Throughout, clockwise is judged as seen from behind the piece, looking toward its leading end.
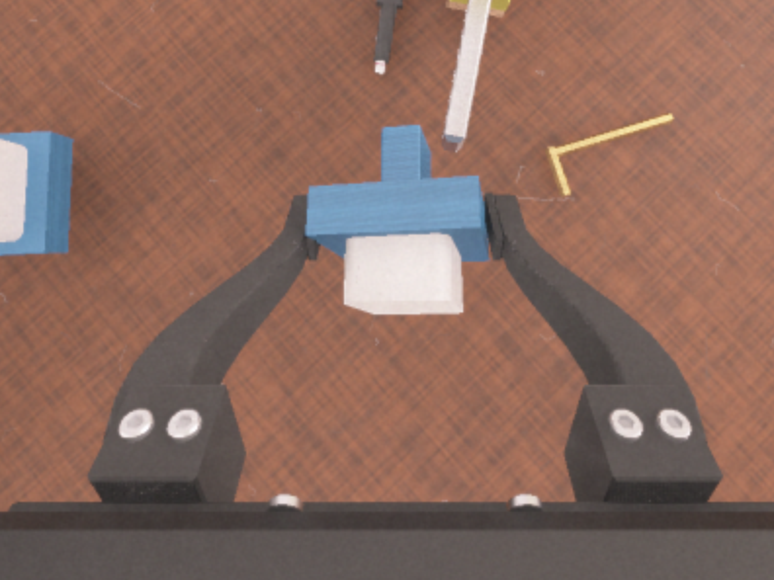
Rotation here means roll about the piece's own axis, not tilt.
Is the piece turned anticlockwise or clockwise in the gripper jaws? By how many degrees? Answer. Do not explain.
Anticlockwise, 11.2 degrees

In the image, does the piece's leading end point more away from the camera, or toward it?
Away
